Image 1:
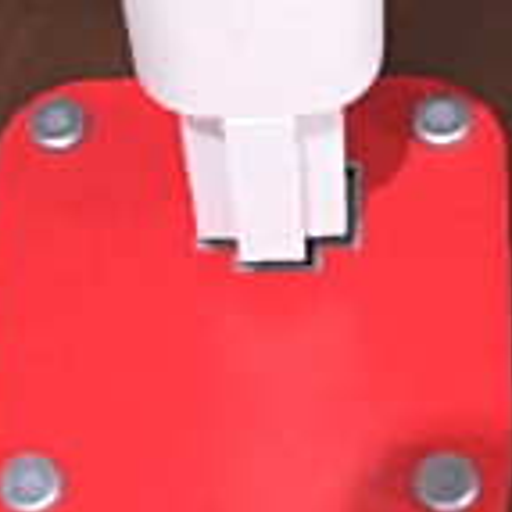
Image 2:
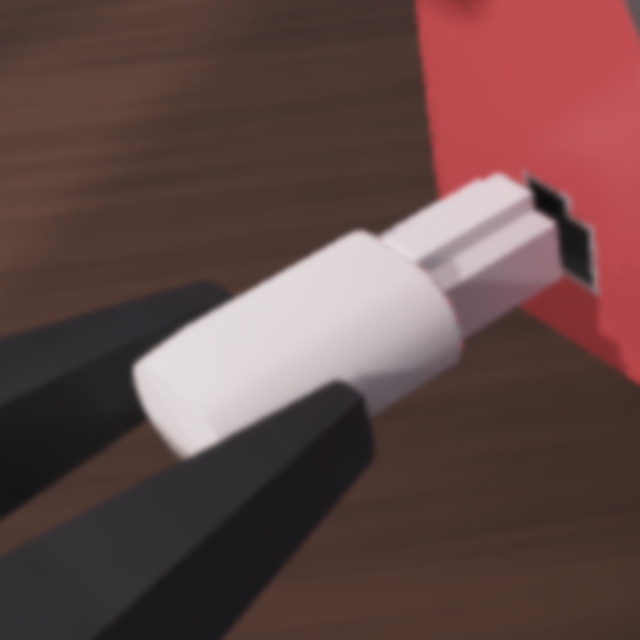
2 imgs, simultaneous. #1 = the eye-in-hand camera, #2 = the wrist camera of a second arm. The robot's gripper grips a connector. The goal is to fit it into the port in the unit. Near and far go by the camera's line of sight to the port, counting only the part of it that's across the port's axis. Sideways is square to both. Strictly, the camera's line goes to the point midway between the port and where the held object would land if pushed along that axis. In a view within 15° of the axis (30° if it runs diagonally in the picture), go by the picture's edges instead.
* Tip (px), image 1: (272, 204)
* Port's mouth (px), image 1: (279, 205)
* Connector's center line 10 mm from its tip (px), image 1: (263, 110)
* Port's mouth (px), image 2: (550, 234)
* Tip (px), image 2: (521, 227)
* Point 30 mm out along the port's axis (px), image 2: (320, 375)
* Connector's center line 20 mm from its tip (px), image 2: (366, 320)
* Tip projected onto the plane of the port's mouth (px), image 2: (549, 210)
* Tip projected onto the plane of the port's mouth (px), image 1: (276, 237)

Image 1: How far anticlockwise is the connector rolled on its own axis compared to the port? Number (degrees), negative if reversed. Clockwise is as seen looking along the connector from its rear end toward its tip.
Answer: 1

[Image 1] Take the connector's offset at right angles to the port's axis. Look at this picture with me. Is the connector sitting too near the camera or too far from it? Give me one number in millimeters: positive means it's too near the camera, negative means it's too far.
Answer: +3.2 mm
